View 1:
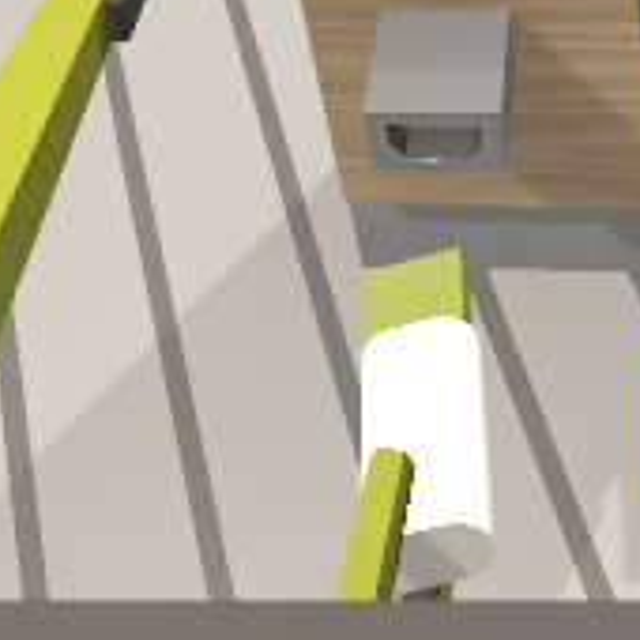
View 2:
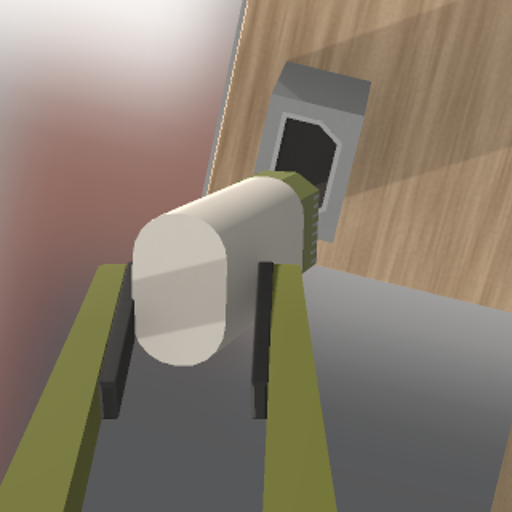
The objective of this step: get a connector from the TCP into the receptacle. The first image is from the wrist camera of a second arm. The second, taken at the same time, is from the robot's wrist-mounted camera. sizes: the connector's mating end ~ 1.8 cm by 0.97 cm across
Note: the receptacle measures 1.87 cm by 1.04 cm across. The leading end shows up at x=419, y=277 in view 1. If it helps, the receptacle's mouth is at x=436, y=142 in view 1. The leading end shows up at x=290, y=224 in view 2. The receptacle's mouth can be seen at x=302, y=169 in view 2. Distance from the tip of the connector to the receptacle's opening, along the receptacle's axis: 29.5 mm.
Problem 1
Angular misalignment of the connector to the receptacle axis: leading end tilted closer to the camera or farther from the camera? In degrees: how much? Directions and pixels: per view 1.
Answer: Farther, 13°
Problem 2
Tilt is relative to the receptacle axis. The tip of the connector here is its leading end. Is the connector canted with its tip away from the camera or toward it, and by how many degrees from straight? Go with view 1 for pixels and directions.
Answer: Tip away from the camera, 13°
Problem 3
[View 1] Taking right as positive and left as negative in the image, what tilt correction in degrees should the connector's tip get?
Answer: 7°
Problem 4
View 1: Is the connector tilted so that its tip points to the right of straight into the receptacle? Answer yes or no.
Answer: no
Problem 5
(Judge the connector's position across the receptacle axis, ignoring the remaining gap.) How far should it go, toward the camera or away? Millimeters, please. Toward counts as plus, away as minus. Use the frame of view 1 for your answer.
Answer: +0.8 mm
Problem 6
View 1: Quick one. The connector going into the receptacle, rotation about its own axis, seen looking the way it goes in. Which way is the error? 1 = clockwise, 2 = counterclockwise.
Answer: 2
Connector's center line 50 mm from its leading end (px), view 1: x=426, y=520
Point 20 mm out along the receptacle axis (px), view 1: x=424, y=230
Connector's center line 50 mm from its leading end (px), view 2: x=195, y=280
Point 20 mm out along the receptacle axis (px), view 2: x=291, y=204
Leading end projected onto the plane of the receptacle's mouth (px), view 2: x=306, y=171
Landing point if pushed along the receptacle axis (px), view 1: x=436, y=144
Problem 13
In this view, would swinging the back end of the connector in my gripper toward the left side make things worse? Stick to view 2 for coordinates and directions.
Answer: Yes
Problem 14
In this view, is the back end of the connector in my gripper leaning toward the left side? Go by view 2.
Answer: Yes
